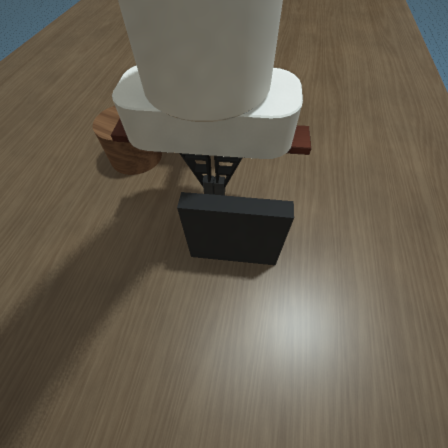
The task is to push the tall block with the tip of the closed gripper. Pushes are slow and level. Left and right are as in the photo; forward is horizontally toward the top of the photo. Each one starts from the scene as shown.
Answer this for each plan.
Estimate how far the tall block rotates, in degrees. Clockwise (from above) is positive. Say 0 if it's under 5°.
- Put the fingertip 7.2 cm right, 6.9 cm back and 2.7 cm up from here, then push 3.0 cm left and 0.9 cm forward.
0
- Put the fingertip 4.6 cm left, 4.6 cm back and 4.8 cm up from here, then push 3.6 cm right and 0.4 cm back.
0
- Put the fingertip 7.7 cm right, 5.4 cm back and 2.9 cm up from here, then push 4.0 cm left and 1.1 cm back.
11
